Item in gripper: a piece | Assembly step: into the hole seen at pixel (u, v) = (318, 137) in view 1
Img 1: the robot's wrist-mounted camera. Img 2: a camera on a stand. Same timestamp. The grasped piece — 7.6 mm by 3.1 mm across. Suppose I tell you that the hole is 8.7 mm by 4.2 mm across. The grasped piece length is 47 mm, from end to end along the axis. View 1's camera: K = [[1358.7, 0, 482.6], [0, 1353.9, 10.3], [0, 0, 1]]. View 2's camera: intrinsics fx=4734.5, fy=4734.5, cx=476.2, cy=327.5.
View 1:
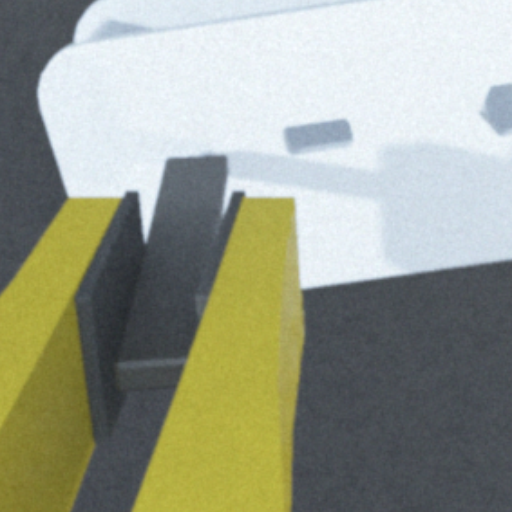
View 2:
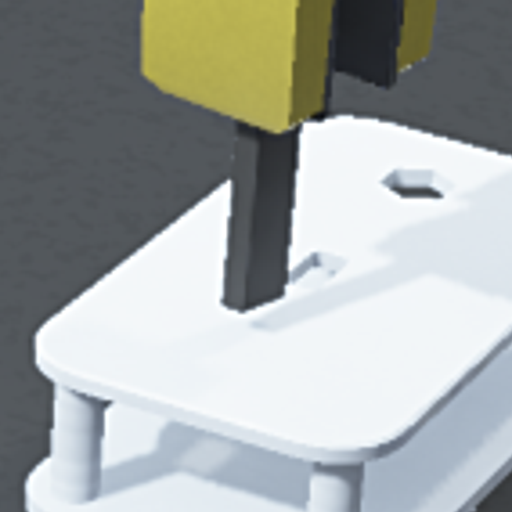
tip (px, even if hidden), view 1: [197, 165]
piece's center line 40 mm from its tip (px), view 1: [165, 337]
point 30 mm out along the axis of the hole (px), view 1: [286, 269]
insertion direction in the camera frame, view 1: [0.00, -0.38, 0.93]
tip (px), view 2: [253, 303]
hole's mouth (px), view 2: [316, 269]
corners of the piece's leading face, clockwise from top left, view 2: [223, 308], [263, 293], [282, 299], [242, 314]
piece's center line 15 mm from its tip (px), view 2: [266, 158]
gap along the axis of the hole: 0.25 cm
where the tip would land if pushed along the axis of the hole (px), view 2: [251, 326]
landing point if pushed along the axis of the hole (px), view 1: [201, 156]

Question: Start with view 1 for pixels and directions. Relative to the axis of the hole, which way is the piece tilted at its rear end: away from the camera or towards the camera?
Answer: towards

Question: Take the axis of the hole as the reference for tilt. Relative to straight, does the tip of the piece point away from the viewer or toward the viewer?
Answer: away

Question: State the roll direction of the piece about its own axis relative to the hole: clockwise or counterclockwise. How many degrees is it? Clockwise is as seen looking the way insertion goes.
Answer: clockwise, 9°

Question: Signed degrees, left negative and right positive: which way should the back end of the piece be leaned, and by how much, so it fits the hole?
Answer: -5°

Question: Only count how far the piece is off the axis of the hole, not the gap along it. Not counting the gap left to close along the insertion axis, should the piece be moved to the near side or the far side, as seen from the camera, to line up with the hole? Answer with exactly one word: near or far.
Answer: near

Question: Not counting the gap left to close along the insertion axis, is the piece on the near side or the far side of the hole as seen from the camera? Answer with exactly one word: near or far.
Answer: far

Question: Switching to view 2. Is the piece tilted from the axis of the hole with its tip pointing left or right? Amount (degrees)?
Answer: 0°
